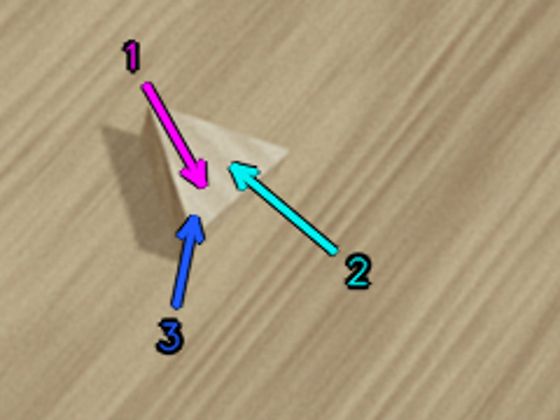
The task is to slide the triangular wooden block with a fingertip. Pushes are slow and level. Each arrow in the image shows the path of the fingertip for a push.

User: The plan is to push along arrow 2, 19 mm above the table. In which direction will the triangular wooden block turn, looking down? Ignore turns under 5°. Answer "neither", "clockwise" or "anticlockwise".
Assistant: anticlockwise
